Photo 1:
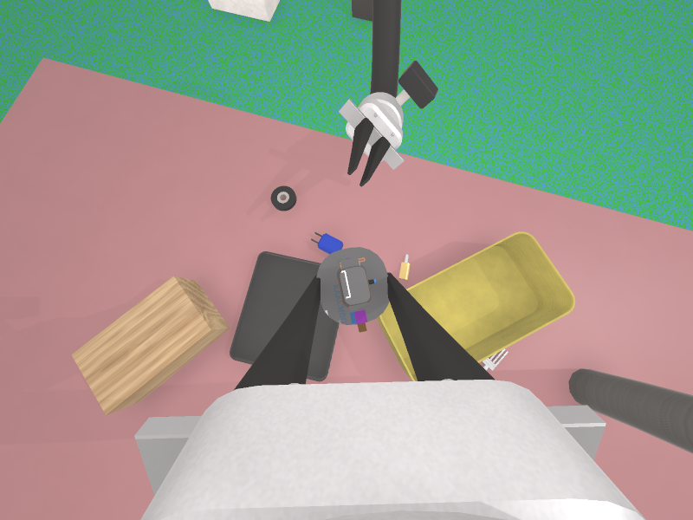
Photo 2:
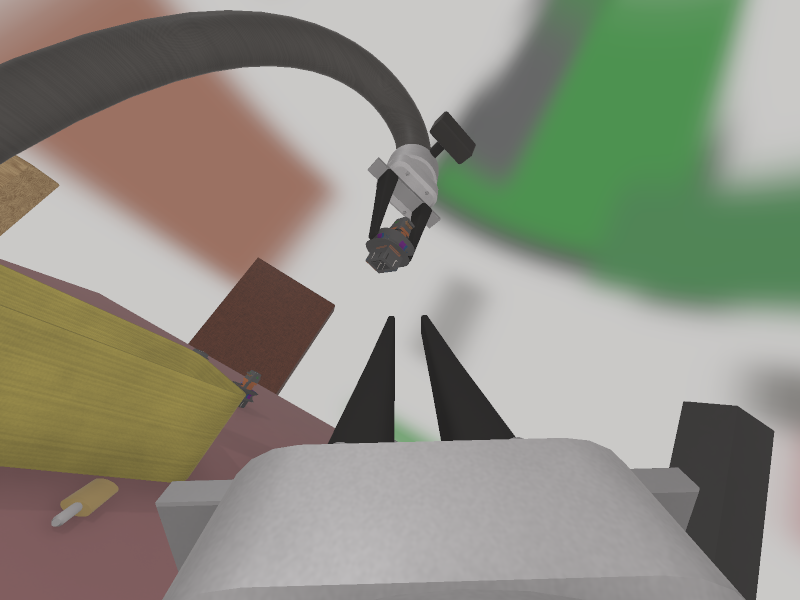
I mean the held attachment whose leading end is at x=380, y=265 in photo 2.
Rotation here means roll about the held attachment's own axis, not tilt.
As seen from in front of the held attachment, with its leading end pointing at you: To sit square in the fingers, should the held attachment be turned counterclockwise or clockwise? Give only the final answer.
counterclockwise
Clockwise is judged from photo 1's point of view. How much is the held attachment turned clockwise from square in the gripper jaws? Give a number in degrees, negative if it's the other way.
-10
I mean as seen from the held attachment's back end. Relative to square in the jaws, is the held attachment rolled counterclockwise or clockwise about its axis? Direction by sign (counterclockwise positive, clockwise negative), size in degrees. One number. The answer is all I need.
10
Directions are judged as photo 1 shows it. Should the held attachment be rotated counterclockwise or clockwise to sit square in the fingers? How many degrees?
clockwise, 10°
